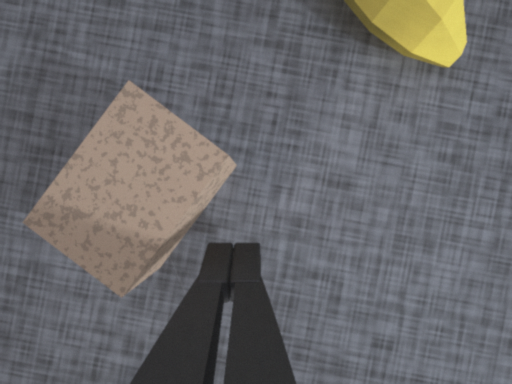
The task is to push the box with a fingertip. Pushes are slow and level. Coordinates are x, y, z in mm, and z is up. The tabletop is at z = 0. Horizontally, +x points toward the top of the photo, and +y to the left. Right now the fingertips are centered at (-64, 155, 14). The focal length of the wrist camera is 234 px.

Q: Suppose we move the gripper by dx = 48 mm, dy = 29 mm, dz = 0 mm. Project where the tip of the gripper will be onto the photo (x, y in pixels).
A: (164, 136)

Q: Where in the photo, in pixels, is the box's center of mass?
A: (146, 189)

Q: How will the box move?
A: It slides, and turns counterclockwise by about 35° (seen from above).
